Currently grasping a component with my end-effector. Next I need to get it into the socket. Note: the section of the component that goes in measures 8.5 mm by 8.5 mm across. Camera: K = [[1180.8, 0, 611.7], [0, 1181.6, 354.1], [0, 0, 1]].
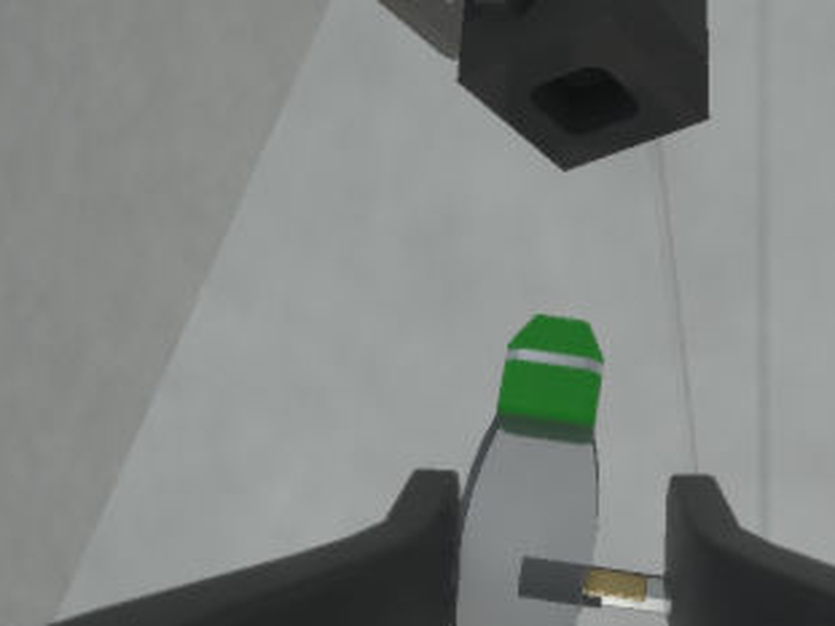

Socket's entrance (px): [585, 103]
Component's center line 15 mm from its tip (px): [535, 487]
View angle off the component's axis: 68°
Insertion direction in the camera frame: [0.02, -0.90, 0.43]
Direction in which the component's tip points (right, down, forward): [0.14, -0.92, 0.36]
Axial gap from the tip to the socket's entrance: 27 mm
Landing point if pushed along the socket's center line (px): [572, 91]
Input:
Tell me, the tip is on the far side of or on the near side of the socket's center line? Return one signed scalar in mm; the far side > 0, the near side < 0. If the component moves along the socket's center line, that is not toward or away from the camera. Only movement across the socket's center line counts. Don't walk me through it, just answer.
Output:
-2
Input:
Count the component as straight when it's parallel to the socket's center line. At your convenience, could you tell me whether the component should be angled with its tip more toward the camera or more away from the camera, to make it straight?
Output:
Away
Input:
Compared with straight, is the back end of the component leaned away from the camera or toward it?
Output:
Away from the camera
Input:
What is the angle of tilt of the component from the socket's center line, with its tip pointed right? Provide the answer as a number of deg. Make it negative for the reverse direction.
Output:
6
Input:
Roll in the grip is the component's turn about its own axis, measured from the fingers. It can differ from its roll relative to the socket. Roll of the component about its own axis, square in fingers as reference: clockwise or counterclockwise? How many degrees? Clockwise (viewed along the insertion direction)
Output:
0°
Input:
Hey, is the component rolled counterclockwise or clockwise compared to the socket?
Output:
Clockwise
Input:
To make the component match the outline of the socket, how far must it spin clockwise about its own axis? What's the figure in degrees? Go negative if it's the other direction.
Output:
-36
